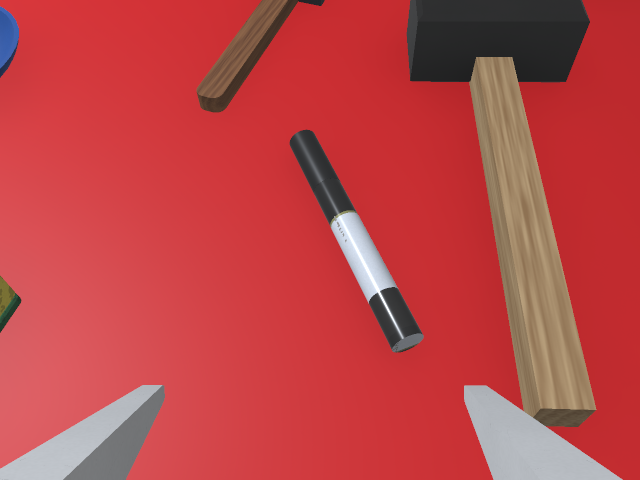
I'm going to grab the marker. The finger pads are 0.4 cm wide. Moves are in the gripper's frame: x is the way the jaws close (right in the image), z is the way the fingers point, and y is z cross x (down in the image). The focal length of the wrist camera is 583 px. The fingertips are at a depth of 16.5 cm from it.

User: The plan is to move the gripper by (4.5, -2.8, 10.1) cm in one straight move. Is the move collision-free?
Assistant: Yes

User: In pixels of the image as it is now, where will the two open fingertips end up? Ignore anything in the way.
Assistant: (325, 236) and (517, 235)
